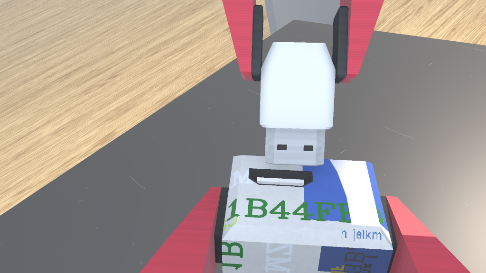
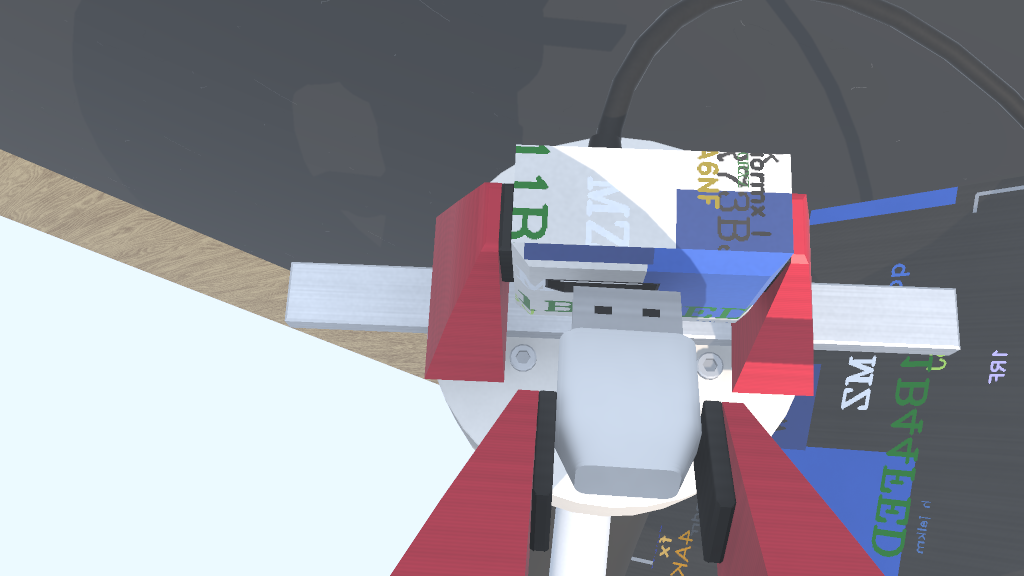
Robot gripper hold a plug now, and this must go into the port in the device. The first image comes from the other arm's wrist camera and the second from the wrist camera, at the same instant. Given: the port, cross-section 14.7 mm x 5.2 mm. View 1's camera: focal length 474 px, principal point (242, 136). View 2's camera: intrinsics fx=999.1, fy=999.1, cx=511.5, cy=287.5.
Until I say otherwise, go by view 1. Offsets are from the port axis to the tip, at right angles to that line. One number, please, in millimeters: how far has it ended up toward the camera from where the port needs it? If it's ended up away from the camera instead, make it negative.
-2.9 mm
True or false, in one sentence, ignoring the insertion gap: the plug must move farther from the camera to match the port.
False, it must not move farther from the camera.
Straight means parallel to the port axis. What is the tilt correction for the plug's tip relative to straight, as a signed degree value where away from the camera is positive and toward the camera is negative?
+27°
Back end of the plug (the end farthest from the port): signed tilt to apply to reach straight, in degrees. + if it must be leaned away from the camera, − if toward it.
-27°
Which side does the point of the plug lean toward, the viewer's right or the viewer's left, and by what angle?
The viewer's right, 3°
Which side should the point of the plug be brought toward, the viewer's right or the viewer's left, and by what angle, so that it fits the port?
The viewer's left, 3°
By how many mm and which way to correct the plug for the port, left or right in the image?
2.9 mm left
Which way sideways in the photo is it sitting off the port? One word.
right
